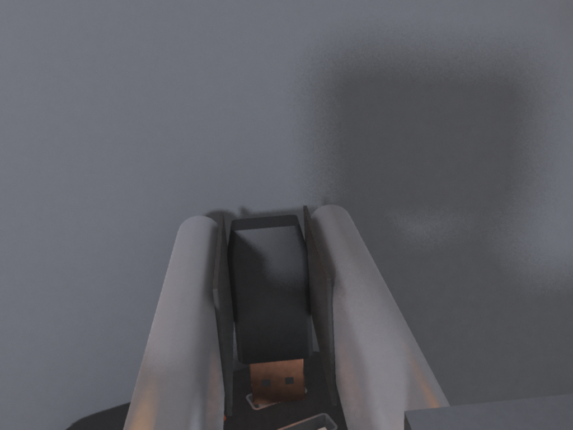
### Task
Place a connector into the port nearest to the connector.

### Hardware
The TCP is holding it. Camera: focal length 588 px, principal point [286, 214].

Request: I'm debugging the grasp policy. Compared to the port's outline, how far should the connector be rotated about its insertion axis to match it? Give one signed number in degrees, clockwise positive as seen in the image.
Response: -21°
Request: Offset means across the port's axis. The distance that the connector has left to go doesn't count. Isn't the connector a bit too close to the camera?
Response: Yes
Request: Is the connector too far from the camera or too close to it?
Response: Too close to the camera, by 1 mm.
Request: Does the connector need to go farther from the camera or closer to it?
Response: Farther from the camera, by 1 mm.
